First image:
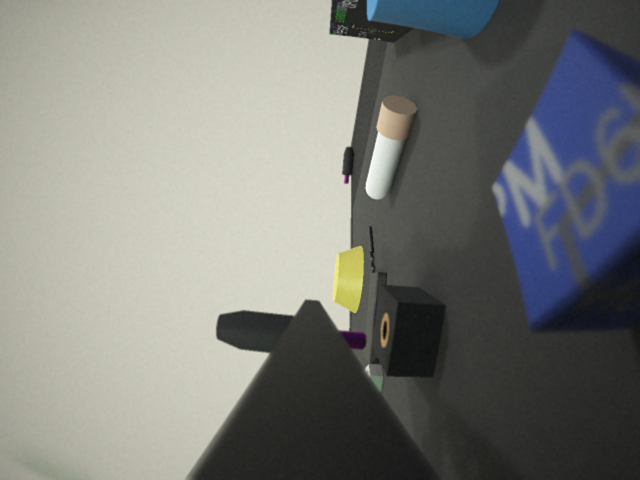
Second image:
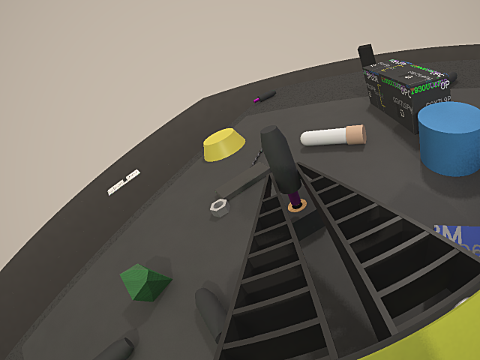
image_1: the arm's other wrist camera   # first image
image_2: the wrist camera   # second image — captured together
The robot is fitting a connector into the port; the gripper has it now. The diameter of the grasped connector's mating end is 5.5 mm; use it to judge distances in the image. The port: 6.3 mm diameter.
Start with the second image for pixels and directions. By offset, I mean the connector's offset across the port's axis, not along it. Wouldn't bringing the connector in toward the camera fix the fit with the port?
No

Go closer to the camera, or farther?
Farther.

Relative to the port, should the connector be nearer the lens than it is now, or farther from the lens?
Farther
